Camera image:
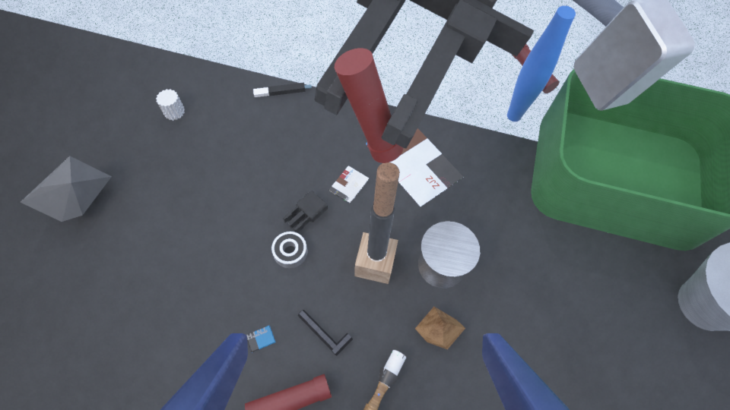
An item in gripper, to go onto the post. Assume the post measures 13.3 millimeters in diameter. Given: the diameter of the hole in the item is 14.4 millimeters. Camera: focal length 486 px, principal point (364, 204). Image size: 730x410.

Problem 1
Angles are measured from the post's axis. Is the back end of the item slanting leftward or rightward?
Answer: It slants leftward.
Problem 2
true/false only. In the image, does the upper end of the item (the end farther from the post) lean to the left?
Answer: true
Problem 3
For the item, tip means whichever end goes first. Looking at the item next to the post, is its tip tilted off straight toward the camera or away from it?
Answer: Its tip is tilted off toward the camera.
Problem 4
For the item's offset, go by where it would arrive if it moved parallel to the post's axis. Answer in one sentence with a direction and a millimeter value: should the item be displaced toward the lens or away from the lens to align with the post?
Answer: It should be displaced 4.4 mm toward the lens.
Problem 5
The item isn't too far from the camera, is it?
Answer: Yes, it is.
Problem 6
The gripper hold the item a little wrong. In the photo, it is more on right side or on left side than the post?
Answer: Left side
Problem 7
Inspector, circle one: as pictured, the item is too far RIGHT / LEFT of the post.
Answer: Left
